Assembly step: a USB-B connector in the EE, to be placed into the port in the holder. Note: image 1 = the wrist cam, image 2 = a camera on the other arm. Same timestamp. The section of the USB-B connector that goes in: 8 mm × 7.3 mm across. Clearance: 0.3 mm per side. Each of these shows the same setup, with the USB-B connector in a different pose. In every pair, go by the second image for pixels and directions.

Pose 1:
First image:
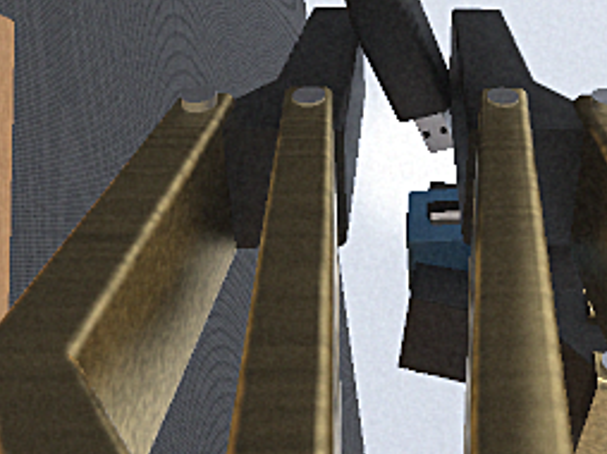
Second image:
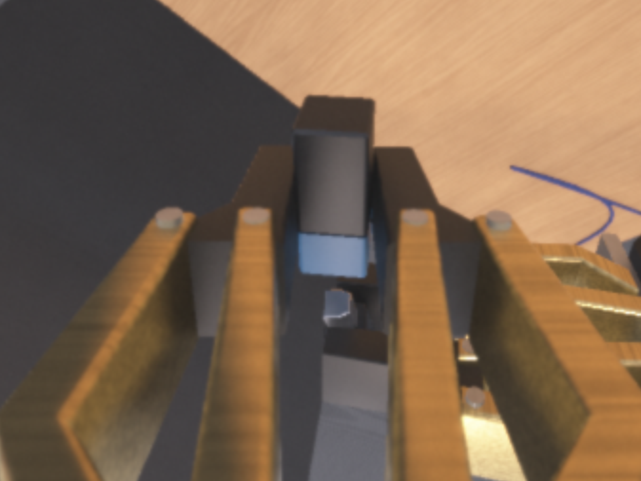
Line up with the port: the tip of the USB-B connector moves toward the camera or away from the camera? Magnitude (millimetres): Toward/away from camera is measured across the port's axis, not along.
0.0 mm

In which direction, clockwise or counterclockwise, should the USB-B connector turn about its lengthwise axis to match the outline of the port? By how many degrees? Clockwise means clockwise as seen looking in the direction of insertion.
counterclockwise, 2 degrees

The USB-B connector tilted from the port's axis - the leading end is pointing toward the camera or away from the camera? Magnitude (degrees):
toward, 16 degrees

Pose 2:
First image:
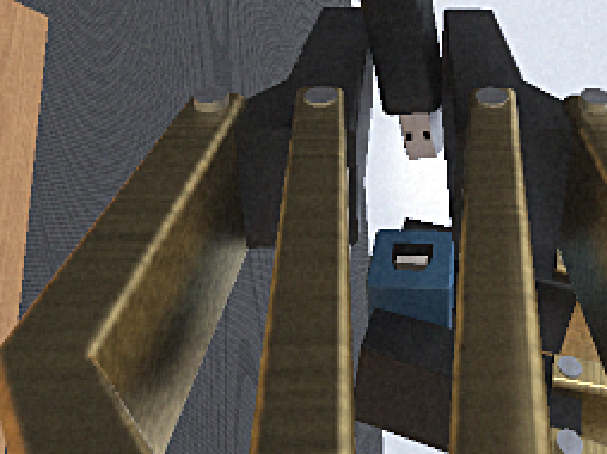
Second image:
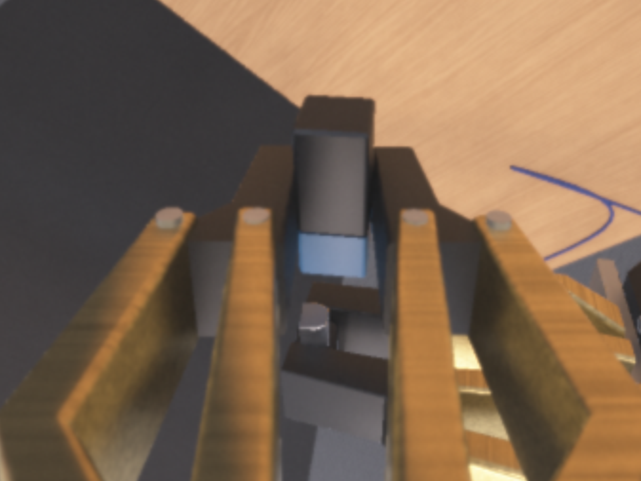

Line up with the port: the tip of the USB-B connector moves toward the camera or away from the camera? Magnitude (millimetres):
away, 1.4 mm

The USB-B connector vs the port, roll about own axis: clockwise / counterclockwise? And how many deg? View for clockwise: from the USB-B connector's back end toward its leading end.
clockwise, 3 degrees

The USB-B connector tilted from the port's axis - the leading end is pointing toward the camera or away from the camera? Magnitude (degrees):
toward, 8 degrees

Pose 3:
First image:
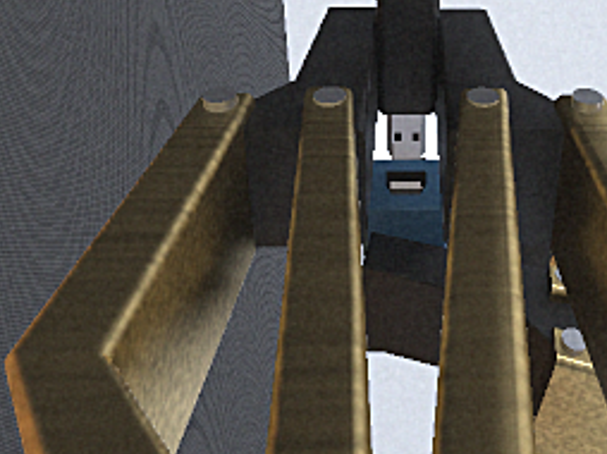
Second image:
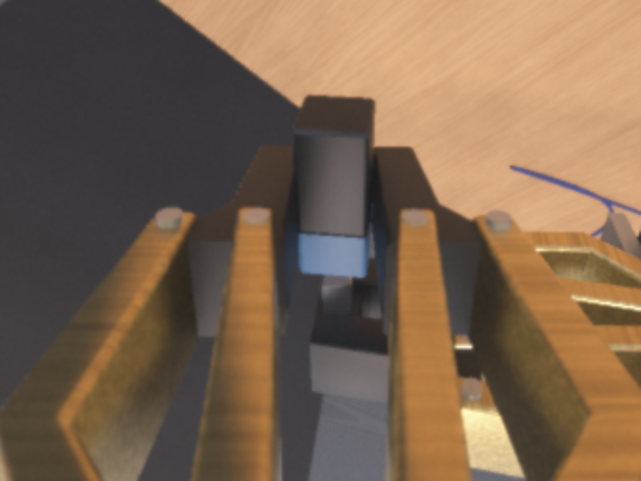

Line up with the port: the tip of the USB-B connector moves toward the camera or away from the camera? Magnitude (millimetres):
away, 0.1 mm

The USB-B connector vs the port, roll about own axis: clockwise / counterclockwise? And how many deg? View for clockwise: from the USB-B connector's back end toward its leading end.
0 degrees

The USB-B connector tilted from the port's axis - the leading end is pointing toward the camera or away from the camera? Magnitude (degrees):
0 degrees

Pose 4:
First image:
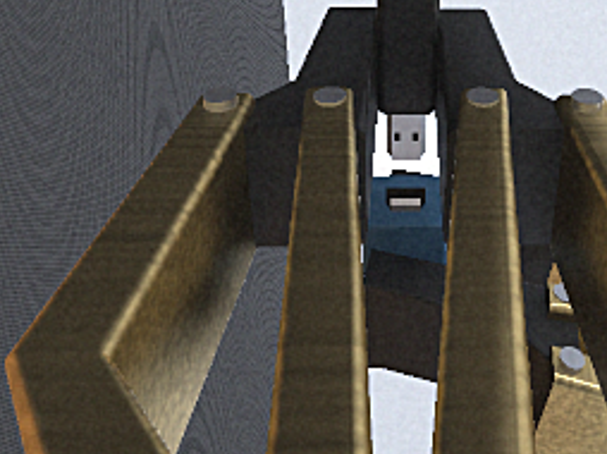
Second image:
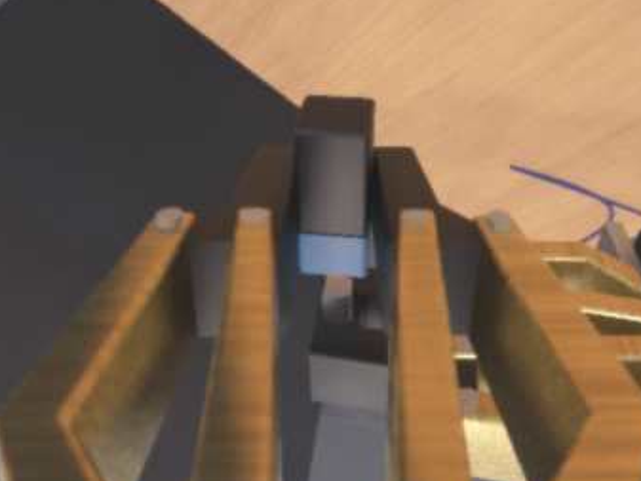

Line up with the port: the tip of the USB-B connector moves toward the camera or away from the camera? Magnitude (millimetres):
0.0 mm

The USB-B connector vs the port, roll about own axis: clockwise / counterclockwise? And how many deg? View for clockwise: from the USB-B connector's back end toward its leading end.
0 degrees

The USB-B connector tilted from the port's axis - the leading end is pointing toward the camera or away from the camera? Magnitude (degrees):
0 degrees

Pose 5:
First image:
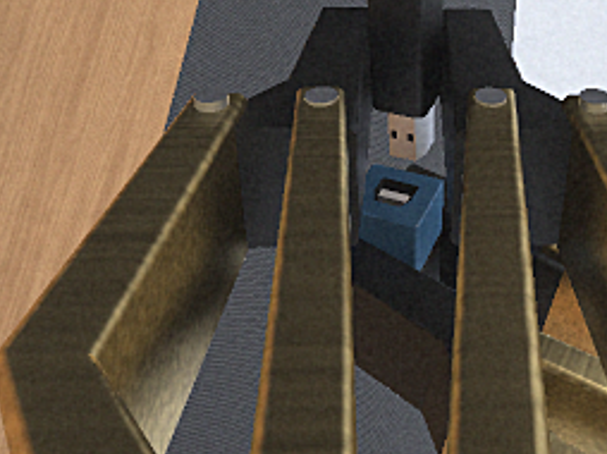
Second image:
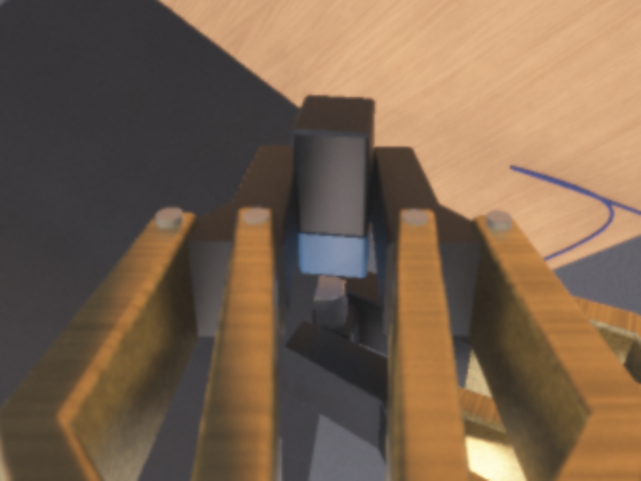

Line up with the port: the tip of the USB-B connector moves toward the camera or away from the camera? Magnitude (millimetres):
away, 2.3 mm

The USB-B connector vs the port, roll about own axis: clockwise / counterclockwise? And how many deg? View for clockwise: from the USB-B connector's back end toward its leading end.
counterclockwise, 1 degree

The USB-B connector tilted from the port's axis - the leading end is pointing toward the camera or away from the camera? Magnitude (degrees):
0 degrees

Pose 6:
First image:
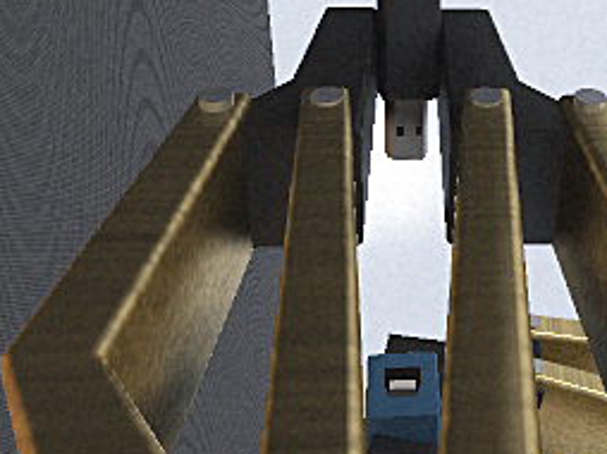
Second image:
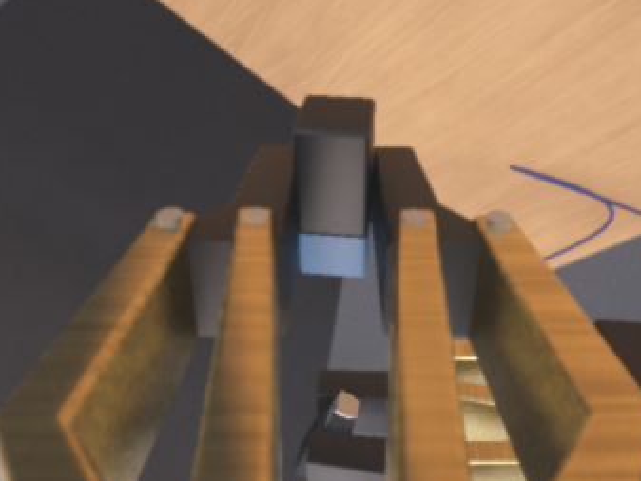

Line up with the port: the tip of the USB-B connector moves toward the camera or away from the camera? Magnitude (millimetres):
away, 0.5 mm

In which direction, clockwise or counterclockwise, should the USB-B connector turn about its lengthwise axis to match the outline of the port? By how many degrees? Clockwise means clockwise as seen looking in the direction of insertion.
clockwise, 7 degrees

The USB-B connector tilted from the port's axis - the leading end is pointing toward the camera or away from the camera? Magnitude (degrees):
toward, 2 degrees
